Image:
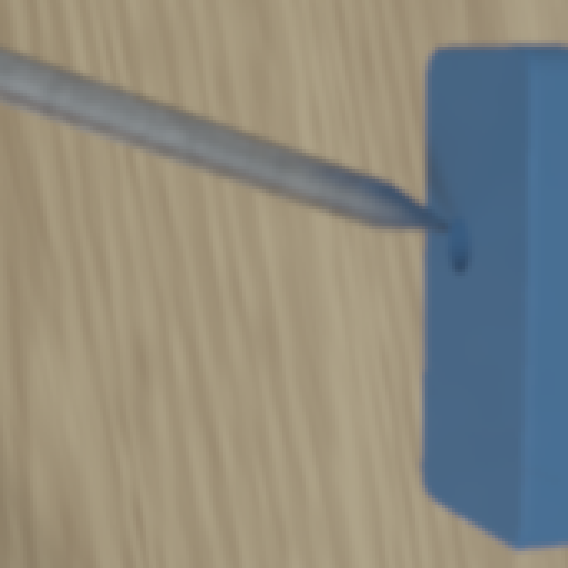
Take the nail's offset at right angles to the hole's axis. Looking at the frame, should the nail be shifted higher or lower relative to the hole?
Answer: Lower
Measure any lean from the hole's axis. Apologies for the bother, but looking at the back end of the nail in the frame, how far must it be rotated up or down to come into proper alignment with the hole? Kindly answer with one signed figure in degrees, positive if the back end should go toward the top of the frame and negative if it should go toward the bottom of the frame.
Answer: -19°
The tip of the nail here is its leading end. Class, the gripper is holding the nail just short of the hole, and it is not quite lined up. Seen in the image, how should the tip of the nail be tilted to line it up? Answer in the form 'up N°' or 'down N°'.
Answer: up 19°
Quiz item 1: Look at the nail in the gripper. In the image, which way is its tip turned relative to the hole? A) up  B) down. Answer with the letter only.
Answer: B
